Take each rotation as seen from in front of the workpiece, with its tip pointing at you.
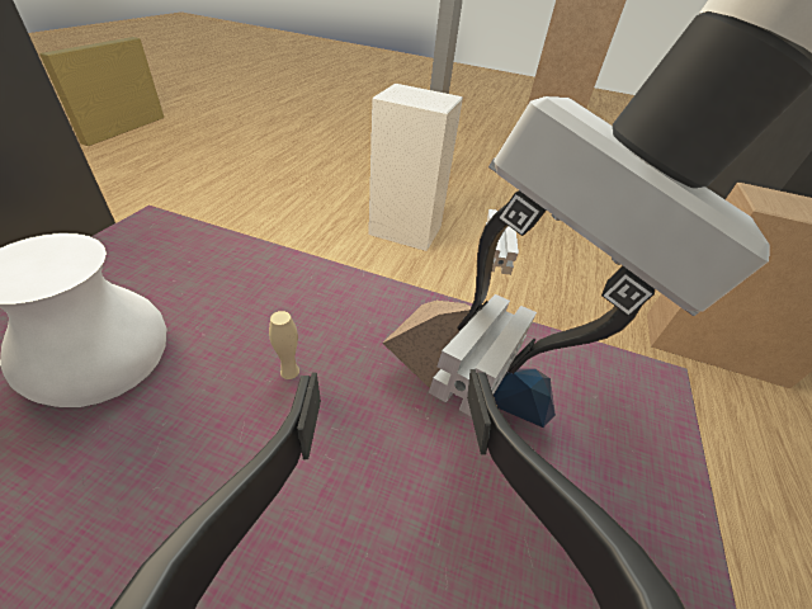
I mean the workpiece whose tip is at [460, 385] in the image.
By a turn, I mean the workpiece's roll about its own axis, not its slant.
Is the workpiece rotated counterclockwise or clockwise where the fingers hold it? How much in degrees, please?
counterclockwise, 16.3°
